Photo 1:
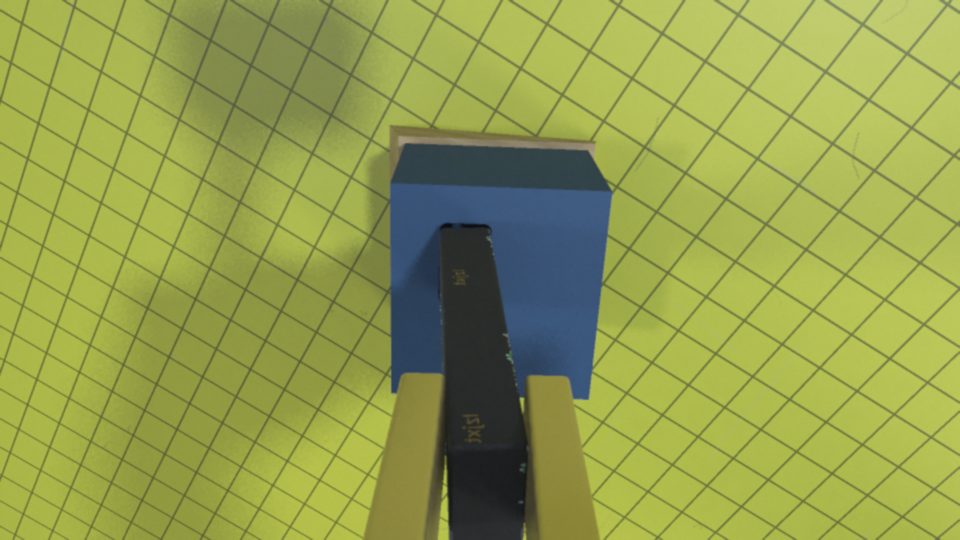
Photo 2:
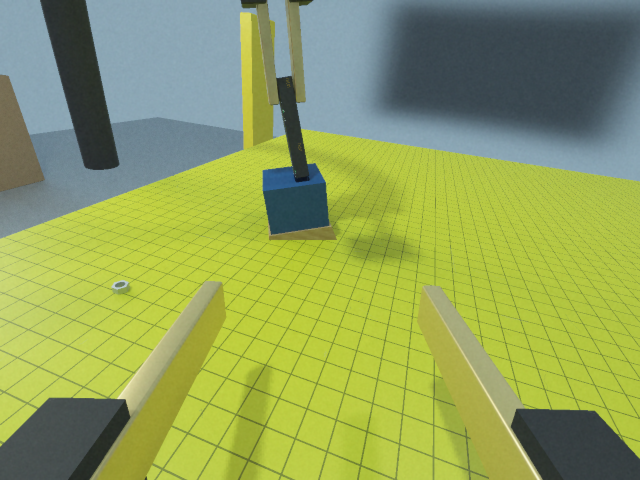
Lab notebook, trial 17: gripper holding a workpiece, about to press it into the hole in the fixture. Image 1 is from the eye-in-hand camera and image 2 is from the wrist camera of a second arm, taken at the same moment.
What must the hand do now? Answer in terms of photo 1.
Swing the workpiece's back end 4° left and 5° towards the camera, pivoting on its tip. Move the workpiece 1.0 mm away from the camera. Then slide it straight in.
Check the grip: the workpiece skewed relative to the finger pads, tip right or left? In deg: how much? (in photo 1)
5° left
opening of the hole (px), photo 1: (464, 264)
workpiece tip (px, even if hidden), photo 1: (464, 265)
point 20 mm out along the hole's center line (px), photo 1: (463, 294)
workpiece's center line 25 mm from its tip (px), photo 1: (469, 312)
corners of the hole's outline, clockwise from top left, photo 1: (439, 222), (492, 224), (488, 304), (437, 303)
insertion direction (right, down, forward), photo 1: [-0.01, -0.39, 0.92]
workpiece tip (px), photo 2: (301, 174)
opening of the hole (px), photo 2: (301, 177)
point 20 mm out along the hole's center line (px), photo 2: (299, 158)
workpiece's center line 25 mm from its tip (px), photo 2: (296, 149)
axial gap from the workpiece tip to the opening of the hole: 3.3 mm
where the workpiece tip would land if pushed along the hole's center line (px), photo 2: (301, 177)
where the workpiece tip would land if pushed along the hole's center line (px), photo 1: (464, 261)
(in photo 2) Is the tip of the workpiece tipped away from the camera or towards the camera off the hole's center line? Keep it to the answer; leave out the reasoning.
towards
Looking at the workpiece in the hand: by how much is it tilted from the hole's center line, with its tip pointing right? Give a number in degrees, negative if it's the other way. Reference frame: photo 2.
4
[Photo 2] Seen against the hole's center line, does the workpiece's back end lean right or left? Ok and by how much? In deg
4° left
